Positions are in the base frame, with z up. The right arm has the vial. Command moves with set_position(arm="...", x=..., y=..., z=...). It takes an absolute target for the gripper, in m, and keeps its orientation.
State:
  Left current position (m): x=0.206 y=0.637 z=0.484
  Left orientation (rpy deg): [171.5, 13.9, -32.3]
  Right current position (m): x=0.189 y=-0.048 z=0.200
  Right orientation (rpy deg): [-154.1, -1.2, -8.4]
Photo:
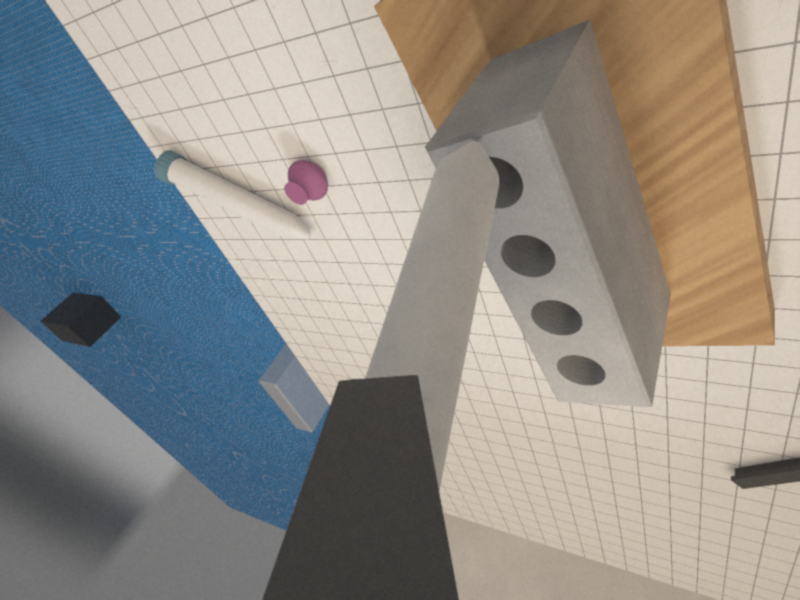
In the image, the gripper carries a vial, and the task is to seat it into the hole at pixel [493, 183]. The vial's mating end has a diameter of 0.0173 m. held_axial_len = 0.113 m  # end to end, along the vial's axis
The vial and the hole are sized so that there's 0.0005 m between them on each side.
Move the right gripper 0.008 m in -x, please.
set_position(arm="right", x=0.181, y=-0.048, z=0.200)
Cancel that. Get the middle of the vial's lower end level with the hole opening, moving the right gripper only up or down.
set_position(arm="right", x=0.189, y=-0.048, z=0.197)
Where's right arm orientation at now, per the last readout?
[-154.1, -1.2, -8.4]
